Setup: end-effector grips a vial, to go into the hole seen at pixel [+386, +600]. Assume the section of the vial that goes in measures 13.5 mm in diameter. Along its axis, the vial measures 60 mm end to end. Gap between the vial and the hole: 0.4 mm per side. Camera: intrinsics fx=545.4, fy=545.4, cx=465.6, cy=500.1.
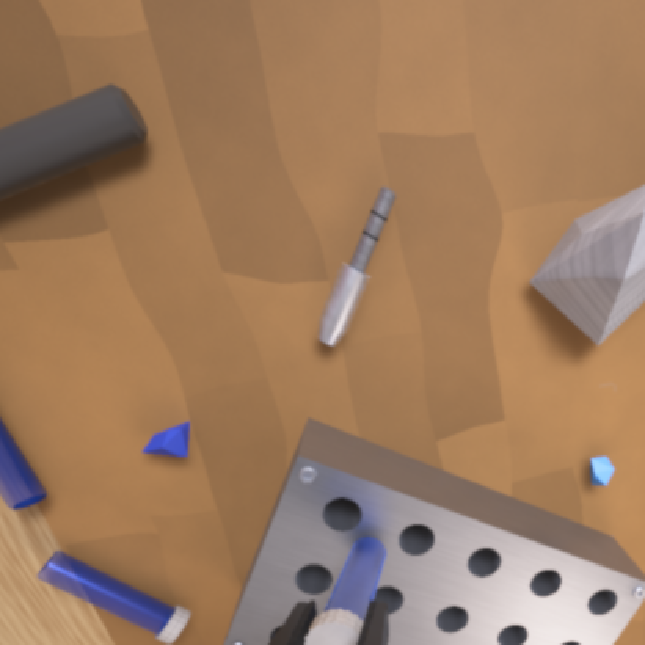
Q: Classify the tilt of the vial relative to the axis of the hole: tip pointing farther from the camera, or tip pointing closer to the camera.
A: Farther
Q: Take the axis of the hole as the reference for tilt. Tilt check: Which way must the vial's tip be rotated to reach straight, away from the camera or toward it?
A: The tip must be rotated 5° toward the camera.
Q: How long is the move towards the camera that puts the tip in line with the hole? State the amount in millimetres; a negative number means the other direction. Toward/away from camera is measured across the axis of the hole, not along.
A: -26.1
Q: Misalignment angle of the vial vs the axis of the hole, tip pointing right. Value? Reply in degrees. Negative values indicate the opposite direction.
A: +10
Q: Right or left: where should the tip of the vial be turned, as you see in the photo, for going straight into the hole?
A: left
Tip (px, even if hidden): x=369, y=551
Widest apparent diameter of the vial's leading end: 32 px
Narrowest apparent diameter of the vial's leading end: 28 px
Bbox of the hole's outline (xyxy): [368, 586, 403, 614]
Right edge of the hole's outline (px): x=403, y=598
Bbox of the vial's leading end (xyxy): [353, 537, 385, 565]
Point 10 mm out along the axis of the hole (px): x=387, y=615
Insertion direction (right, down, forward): [-0.18, -0.43, 0.88]
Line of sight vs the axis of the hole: 36 degrees
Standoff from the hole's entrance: 3.7 mm
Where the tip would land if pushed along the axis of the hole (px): x=369, y=546
